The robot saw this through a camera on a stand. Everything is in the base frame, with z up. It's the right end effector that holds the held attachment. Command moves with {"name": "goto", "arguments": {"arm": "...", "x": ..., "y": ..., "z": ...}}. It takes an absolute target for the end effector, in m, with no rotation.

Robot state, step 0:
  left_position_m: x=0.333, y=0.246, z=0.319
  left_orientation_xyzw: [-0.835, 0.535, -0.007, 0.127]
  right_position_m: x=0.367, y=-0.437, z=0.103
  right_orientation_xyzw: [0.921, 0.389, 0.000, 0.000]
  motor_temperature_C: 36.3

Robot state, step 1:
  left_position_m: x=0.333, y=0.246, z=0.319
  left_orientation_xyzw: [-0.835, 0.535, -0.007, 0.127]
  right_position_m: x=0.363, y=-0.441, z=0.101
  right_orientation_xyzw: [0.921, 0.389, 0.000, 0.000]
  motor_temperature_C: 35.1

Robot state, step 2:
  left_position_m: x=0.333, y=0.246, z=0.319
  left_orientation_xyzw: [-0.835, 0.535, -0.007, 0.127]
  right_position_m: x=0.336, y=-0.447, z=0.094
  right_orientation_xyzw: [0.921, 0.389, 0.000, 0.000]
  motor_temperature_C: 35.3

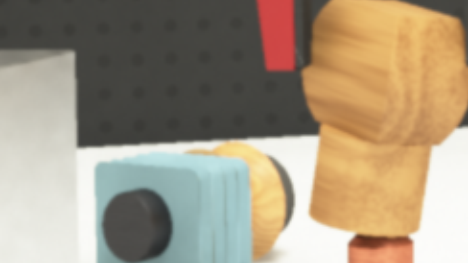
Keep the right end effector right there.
{"name": "goto", "arguments": {"arm": "right", "x": 0.336, "y": -0.447, "z": 0.094}}
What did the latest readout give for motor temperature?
35.3 C
